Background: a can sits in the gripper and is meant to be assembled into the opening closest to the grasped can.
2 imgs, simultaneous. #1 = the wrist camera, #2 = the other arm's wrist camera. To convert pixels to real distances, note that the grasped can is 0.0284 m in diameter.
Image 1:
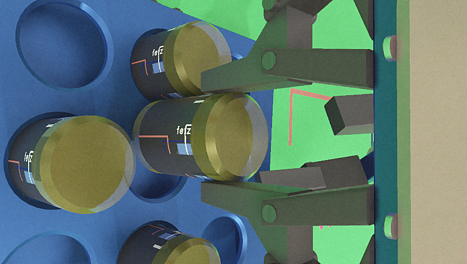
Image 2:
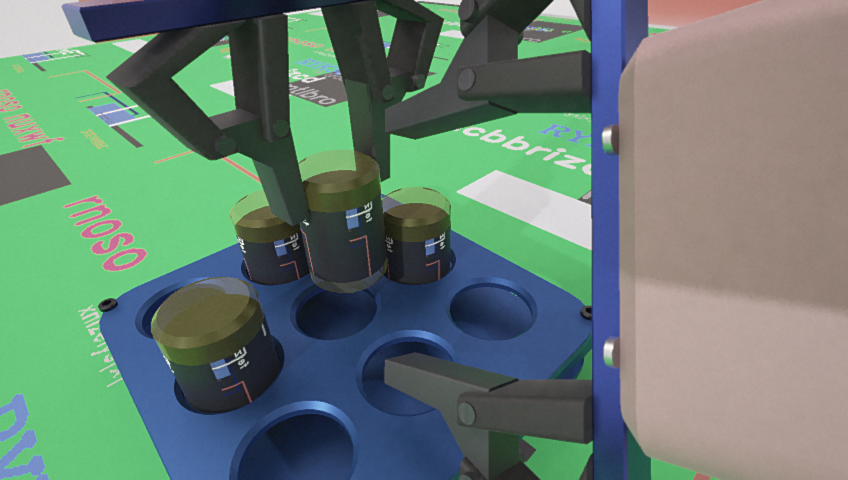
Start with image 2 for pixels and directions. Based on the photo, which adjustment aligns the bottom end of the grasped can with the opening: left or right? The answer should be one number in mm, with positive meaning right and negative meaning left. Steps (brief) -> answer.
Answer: Leading end at [349, 271], opening at [336, 306]
Gap along the axis ≈ 7.6 mm
Pushed straight in, it lands at [352, 286]
Its miss has a component of 19.1 px right
Scale that way ≈ 2.72 px/mm
Offset = 19.1 / 2.72 = 7.0 mm
So: -7.0

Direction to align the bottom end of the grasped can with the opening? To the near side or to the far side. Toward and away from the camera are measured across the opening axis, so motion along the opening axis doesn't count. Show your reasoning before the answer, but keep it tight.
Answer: Image 2: leading end at [349, 271], opening at [336, 306]
Image 1: leading end at [161, 136], opening at [159, 163]
Let g be the gap along the axis, d the offset away from image 2's camera, and s the offset to the right in image 2
s ≈ 7.0 mm
In image 2 it looks 11.7 mm out along the axis: 0.74 g + 0.67 d - 0.02 s = 11.7
In image 1 it looks -0.1 mm out along the axis: 0.56 g - 0.75 d + 0.36 s = -0.1
Solving: g = 7.7 mm, d = 9.2 mm
So: Near side

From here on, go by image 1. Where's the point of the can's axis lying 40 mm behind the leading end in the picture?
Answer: [235, 136]

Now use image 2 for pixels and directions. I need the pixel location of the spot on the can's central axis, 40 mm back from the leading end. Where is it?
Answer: [335, 175]

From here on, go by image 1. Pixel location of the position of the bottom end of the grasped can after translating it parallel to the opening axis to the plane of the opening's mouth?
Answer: [151, 136]
